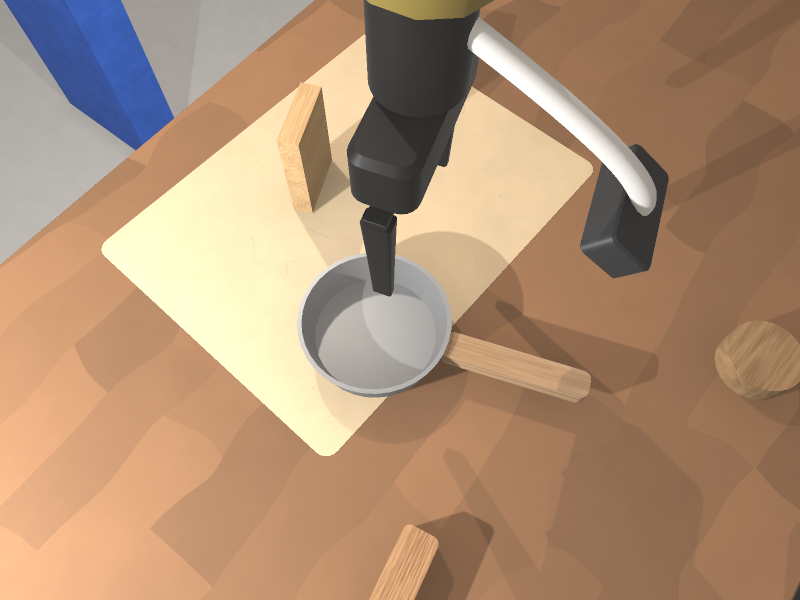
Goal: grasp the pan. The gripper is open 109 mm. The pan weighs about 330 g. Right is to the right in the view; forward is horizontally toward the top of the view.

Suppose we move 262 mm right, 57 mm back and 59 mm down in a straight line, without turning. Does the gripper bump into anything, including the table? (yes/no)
no
